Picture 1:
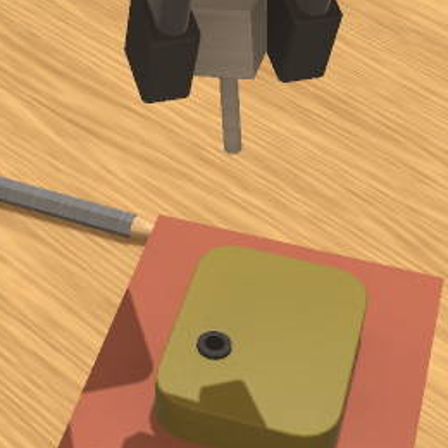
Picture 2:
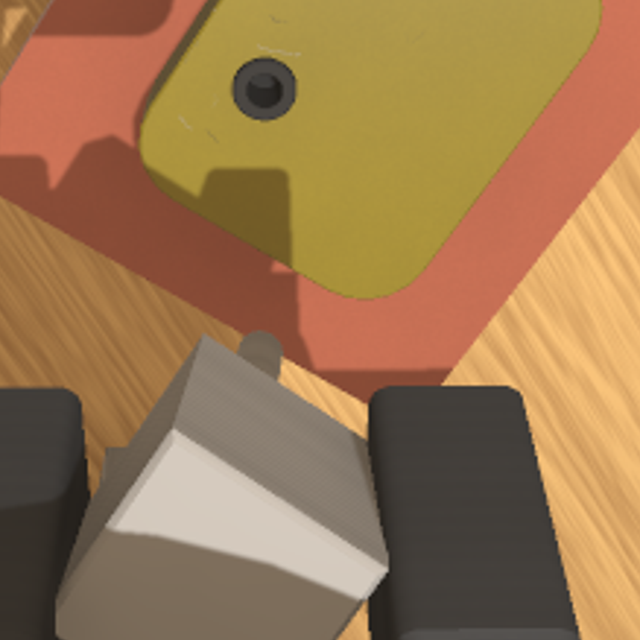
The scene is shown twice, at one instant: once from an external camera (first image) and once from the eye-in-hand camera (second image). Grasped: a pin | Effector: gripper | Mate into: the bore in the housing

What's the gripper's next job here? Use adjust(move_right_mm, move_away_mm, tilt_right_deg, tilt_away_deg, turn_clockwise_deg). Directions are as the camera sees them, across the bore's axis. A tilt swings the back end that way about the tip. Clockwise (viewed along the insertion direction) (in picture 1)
adjust(0.1, 1.7, 8, -7, 0)
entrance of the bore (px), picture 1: [214, 342]
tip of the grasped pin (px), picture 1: [233, 150]
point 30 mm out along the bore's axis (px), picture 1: [222, 263]
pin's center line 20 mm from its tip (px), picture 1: [228, 77]
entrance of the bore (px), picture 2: [264, 91]
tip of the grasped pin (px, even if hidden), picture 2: [260, 350]
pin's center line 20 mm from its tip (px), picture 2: [241, 447]
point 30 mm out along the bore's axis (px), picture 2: [265, 172]
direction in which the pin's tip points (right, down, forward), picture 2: [0.07, -0.12, 0.99]
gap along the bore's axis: 69.0 mm
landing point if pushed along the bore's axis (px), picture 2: [259, 101]
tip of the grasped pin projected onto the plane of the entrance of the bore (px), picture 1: [213, 347]
